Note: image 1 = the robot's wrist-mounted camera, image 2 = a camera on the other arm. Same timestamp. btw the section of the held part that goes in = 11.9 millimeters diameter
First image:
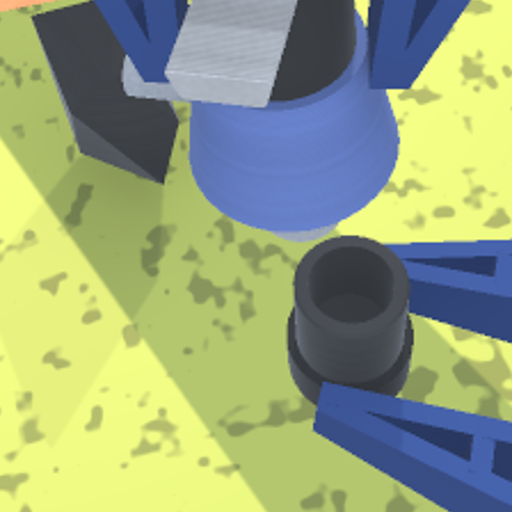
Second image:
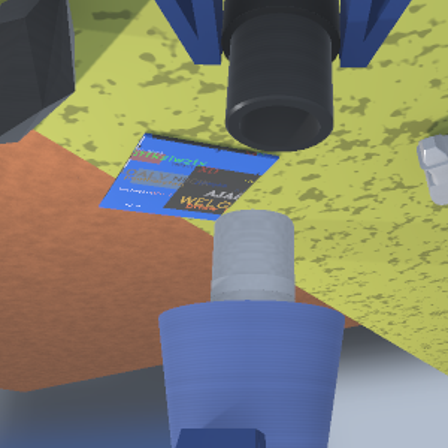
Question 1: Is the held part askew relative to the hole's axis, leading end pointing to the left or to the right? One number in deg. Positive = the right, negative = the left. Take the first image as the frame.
3

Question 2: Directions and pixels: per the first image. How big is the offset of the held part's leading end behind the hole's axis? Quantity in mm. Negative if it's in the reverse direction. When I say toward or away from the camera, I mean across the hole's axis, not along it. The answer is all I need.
5.1

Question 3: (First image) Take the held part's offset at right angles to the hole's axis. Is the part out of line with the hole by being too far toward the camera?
No

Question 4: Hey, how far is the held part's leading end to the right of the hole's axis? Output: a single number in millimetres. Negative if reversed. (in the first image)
-6.7
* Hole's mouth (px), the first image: [351, 283]
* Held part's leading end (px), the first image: [301, 205]
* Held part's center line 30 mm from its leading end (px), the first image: [281, 55]
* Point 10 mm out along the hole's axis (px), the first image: [352, 246]
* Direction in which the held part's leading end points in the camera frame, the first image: [0.11, 0.61, 0.79]
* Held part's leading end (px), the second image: [254, 222]
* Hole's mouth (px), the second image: [279, 127]
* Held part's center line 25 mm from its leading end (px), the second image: [250, 405]
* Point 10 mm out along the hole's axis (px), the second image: [278, 188]
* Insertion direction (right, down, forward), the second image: [0.01, -0.85, 0.52]
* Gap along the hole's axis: 12.1 mm
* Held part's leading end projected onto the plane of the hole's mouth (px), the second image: [257, 151]
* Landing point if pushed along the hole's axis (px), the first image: [303, 252]
